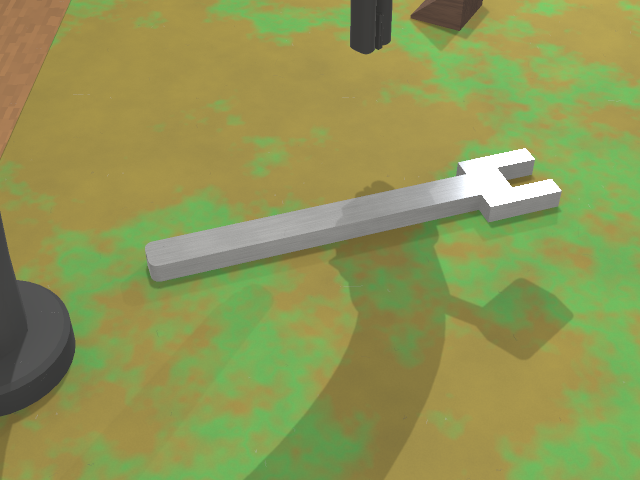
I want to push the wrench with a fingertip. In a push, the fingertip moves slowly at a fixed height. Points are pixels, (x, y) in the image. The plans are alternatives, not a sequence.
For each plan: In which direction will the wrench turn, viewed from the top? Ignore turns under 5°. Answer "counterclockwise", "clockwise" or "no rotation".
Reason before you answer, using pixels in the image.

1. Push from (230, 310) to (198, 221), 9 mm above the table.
Center of mass: (373, 213)
Looking along the push, its line passes 113 mm left of the center of mass.
Pushing on the left turns it clockwise.
Answer: clockwise

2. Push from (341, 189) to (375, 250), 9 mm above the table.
Center of mass: (373, 213)
Looking along the push, its line passes 13 mm right of the center of mass.
Pushing on the right turns it counterclockwise.
Answer: counterclockwise

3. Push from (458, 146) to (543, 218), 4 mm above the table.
Center of mass: (373, 213)
Looking along the push, its line passes 97 mm left of the center of mass.
Pushing on the left turns it clockwise.
Answer: clockwise
